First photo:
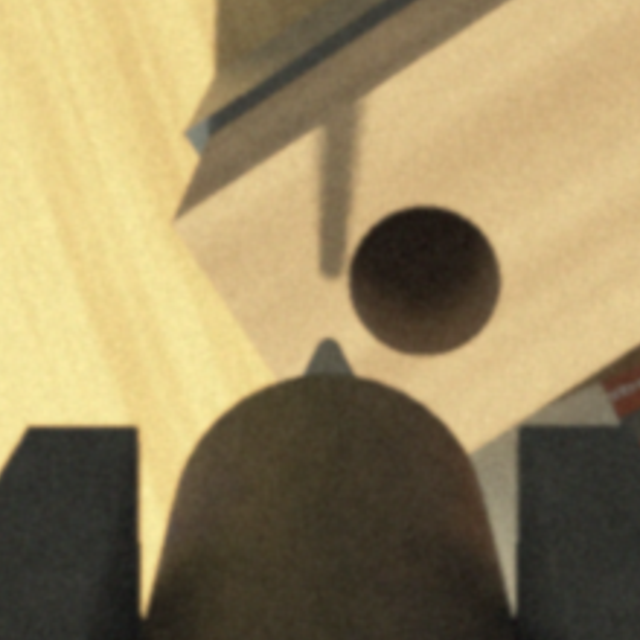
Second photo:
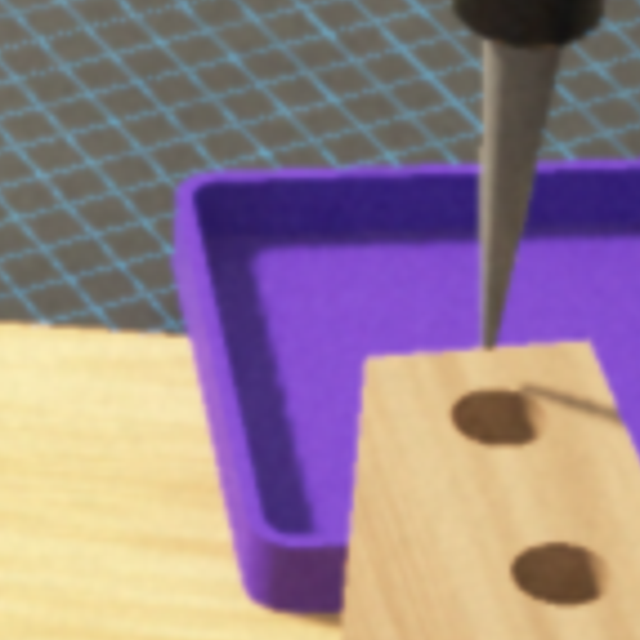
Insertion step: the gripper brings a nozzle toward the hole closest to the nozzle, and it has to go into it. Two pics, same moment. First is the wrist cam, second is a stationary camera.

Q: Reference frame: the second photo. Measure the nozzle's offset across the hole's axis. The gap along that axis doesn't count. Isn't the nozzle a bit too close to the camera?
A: No

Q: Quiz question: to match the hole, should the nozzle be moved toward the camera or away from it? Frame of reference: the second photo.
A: Toward it

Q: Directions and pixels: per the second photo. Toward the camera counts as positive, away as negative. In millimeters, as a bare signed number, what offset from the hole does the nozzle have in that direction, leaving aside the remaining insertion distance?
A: -8.5

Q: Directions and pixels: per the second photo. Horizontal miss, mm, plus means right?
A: -2.3 mm

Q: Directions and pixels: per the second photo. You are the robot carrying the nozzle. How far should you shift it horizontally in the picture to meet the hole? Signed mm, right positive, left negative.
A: +2.3 mm
